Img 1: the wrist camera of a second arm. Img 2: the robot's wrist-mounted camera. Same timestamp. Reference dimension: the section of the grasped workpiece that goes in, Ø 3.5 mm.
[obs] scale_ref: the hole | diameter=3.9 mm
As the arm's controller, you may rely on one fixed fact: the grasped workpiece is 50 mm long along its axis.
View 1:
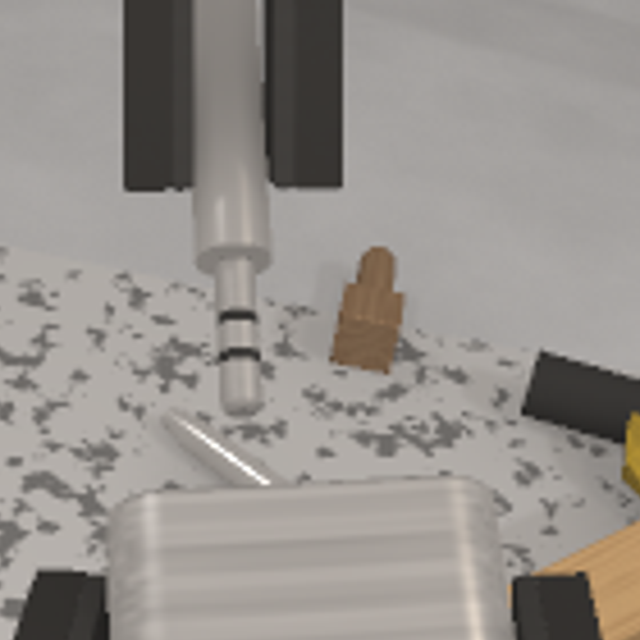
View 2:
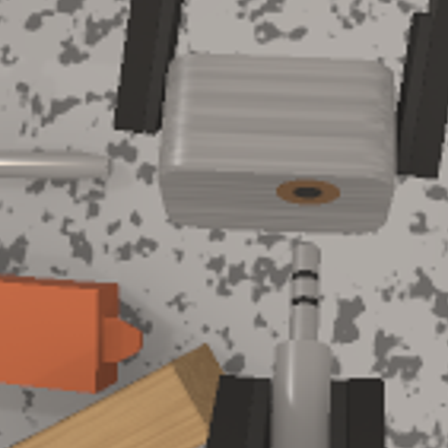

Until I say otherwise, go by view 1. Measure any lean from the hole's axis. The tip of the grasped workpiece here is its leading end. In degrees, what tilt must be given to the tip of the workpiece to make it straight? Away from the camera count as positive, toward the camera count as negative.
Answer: -8°

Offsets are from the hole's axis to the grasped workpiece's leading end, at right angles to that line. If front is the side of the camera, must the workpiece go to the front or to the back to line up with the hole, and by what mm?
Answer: To the back, 2 mm.

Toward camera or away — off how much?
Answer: 2 mm toward the camera.
